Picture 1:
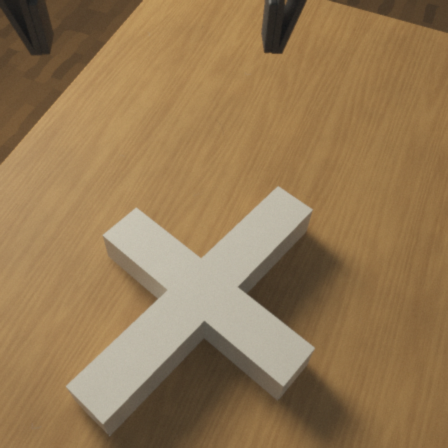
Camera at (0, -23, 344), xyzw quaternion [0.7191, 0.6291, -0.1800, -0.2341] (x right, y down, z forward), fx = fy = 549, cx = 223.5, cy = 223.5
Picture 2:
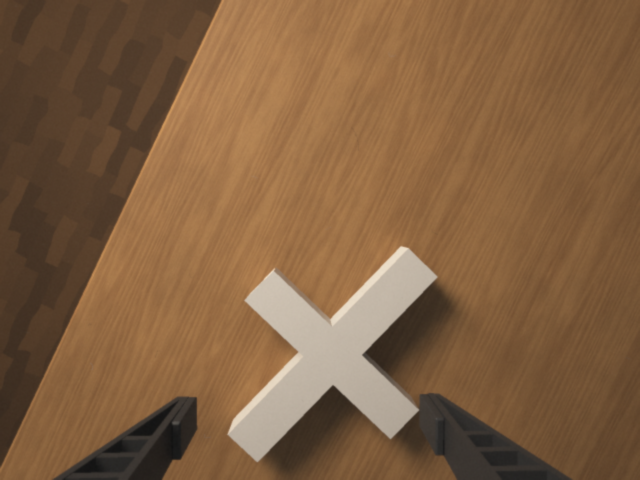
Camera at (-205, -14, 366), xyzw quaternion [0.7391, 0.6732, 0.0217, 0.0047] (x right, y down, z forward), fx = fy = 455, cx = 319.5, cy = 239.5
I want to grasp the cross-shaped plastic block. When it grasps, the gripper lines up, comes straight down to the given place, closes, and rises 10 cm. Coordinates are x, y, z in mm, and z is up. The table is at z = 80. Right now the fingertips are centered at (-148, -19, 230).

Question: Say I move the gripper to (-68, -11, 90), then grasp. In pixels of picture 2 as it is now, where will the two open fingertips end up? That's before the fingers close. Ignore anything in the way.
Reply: (279, 445) and (387, 443)

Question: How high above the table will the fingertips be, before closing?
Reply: 10 mm

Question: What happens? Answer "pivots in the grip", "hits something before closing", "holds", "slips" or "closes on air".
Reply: hits something before closing
